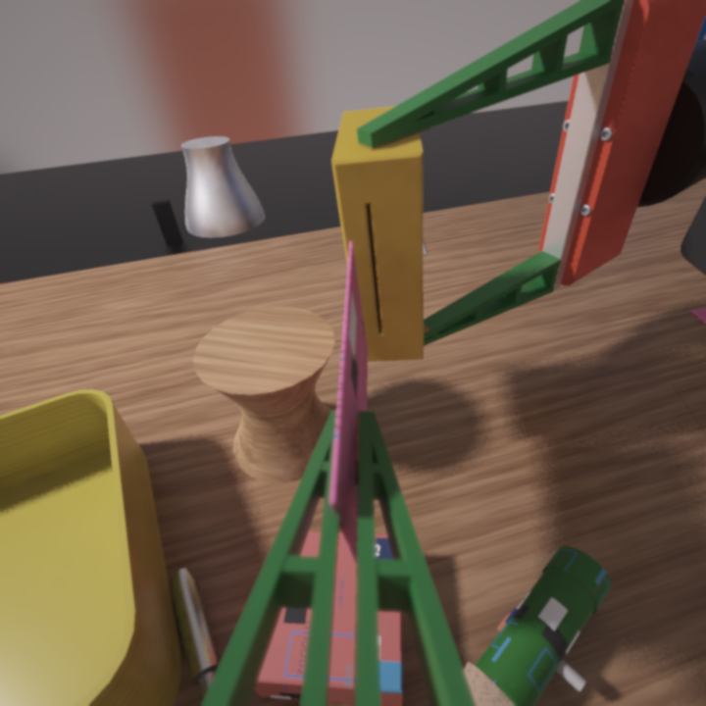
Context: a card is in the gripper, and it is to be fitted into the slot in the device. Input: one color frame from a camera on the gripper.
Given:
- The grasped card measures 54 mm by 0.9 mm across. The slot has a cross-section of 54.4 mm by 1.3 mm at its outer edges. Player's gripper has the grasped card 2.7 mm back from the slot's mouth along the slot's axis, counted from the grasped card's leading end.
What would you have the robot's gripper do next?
Swing the card's rear end 5.4° towards the camera, pivoting on its tip. Shift the card 5 mm right and 10 mm towards the camera. Then slide it straight in.
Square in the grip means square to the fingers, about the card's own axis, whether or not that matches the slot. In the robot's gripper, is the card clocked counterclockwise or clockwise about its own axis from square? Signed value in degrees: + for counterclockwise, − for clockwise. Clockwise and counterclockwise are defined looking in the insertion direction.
+8.3
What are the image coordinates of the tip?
[359, 302]
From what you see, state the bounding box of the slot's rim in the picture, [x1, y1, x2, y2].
[366, 207, 381, 332]
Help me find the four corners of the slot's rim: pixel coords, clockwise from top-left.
[366, 208], [370, 207], [381, 332], [378, 332]
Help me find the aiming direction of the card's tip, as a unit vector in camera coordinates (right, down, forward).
[0.03, -0.76, 0.64]
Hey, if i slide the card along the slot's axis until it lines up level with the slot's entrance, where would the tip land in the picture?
[360, 298]
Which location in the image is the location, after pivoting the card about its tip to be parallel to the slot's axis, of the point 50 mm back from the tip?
[352, 409]
